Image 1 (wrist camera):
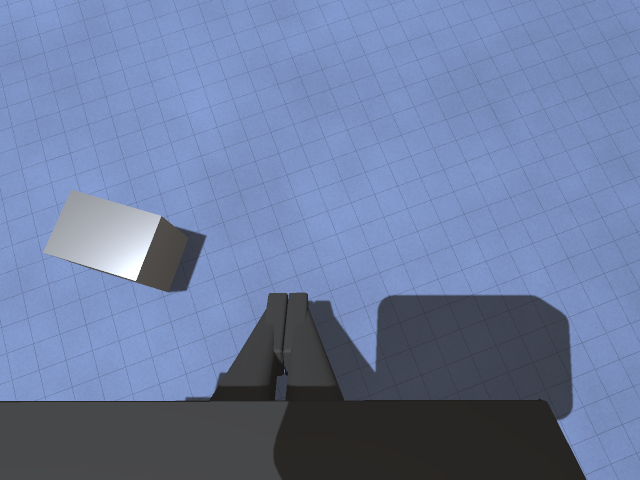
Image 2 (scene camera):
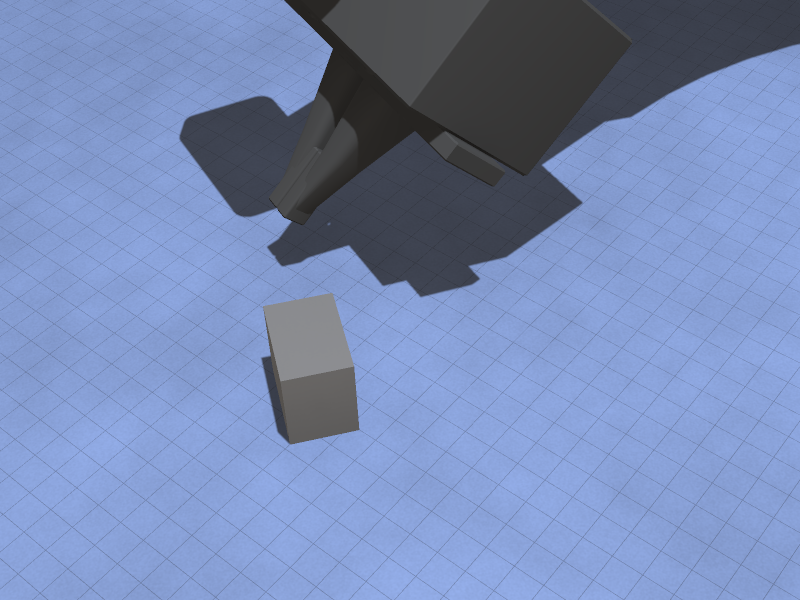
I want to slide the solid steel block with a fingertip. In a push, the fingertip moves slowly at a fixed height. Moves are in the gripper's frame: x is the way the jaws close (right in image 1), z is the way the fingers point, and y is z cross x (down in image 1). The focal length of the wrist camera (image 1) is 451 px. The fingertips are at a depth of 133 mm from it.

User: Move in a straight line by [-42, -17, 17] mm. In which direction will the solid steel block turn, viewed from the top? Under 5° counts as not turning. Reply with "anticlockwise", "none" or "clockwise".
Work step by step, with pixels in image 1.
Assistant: The push goes from [288, 304] to [154, 226].
In image 1, it goes mostly left.
The center of mass is at [123, 244]. Projected to the push's height, it's at [110, 237].
The push's line passes above the center of mass.
Pushing left, above the center of mass, turns it counterclockwise.
Answer: anticlockwise
